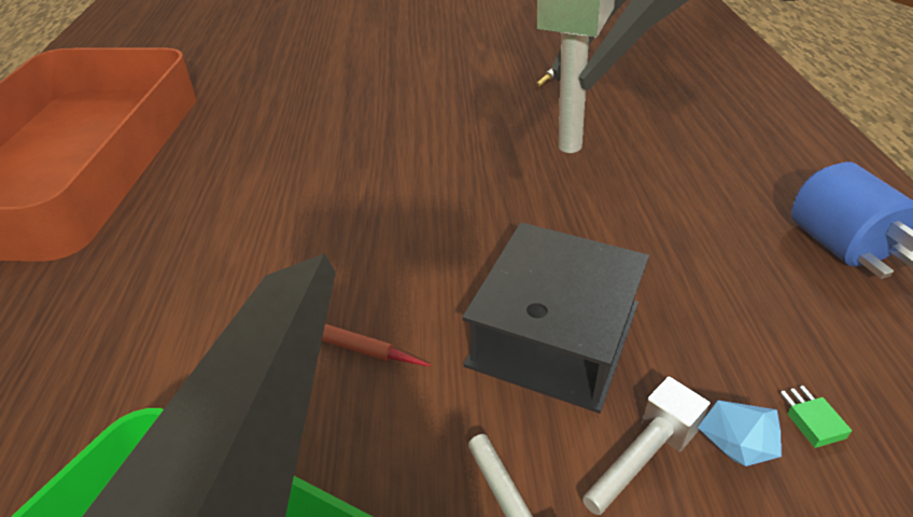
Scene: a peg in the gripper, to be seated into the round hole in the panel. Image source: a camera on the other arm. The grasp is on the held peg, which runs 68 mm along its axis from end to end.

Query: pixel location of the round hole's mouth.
(537, 310)

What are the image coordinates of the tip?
(570, 146)

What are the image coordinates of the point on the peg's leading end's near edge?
(569, 153)

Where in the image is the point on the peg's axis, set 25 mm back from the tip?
(572, 89)

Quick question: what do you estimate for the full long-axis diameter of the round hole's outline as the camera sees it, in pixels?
21

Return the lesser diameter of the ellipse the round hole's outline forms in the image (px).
15

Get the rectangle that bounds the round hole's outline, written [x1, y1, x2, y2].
[526, 303, 547, 318]

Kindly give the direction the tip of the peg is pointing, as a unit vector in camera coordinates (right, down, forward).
[0.09, 0.69, 0.72]

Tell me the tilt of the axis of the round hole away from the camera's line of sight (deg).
45

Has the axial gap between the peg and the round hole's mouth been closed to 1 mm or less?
no

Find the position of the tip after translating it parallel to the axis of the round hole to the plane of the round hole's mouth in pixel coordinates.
(554, 295)

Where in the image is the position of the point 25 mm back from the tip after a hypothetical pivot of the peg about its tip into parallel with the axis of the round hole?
(576, 86)

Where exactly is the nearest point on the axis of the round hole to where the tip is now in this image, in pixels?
(549, 160)

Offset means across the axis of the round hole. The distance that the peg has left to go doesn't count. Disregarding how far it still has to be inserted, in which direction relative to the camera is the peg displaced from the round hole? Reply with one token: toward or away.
away

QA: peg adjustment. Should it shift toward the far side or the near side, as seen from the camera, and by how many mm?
Near side, 11 mm

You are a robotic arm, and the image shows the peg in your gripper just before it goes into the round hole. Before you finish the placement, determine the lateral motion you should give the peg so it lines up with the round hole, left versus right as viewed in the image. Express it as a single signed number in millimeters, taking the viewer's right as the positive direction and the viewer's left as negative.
-7 mm

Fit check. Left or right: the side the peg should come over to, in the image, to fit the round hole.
Left

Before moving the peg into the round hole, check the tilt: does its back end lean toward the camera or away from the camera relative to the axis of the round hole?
toward

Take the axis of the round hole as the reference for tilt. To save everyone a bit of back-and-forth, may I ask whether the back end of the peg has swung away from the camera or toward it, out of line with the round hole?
Toward

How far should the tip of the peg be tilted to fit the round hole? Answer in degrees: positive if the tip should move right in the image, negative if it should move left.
-3°
